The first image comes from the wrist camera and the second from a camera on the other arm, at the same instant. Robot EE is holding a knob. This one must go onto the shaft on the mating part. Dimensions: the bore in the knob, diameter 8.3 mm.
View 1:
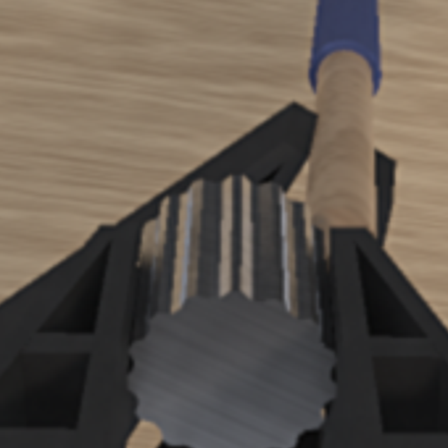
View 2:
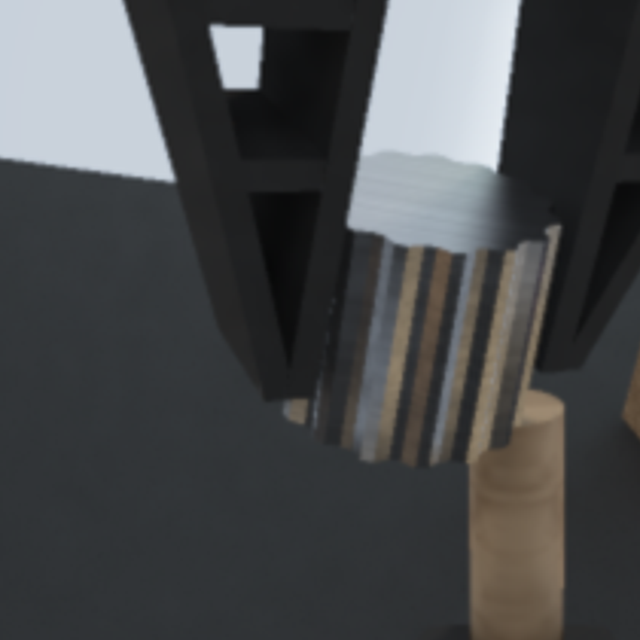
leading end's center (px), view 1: (233, 254)
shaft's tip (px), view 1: (338, 243)
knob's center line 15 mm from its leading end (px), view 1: (231, 359)
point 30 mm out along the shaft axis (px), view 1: (331, 411)
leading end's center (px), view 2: (399, 399)
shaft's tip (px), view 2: (516, 406)
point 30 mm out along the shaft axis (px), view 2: (515, 50)
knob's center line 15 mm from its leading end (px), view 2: (428, 227)
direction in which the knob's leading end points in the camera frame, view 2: [-0.18, 0.93, 0.33]
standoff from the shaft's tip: 2.9 mm
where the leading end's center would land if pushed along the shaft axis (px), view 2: (400, 433)
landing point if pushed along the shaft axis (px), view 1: (236, 241)
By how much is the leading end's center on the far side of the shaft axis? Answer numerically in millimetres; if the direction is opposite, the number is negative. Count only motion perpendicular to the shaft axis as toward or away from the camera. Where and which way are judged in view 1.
1.6
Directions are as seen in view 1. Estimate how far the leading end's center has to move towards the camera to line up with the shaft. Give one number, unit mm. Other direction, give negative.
1.6
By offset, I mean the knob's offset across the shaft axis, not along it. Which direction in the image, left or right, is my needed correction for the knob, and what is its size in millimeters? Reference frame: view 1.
Right, 10.7 mm
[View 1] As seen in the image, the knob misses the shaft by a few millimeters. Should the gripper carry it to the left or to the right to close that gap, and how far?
To the right, 10.7 mm
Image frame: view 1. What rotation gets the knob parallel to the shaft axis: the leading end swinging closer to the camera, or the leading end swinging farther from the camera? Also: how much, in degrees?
farther, 11°
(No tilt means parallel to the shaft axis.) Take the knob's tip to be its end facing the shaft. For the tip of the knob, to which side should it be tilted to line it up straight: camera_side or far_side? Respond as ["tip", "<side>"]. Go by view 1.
["tip", "far_side"]
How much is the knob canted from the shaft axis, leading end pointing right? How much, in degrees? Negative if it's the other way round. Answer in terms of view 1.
-6
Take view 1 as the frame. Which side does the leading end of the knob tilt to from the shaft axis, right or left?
left
